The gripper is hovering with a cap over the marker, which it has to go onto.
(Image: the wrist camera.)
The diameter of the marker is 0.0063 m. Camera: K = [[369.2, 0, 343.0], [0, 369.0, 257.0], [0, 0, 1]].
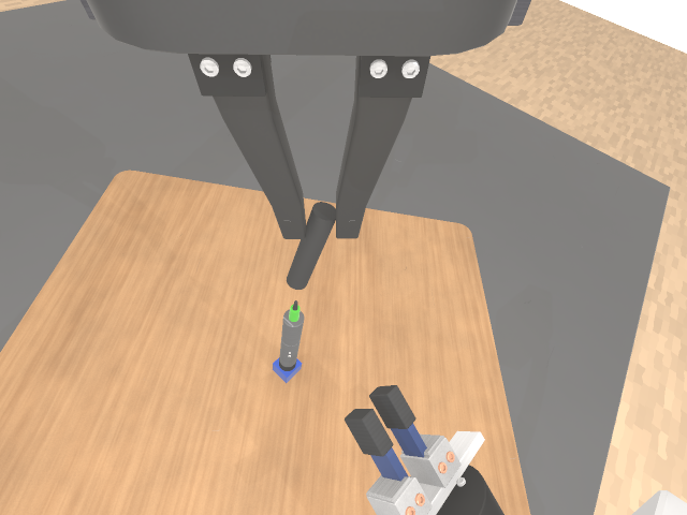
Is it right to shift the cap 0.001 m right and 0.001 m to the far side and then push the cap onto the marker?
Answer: Not yet. Swing the cap's top 9° left and 5° to the near side, pivoting on its bottom. Then make that move, and guide it straight on.
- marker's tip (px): [296, 301]
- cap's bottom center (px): [296, 281]
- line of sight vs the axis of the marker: 30°
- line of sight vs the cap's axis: 39°
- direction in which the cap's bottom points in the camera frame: [-0.33, 0.63, 0.71]
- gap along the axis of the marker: 0.022 m
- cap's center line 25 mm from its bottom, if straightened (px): [300, 252]
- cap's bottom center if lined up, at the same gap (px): [299, 280]
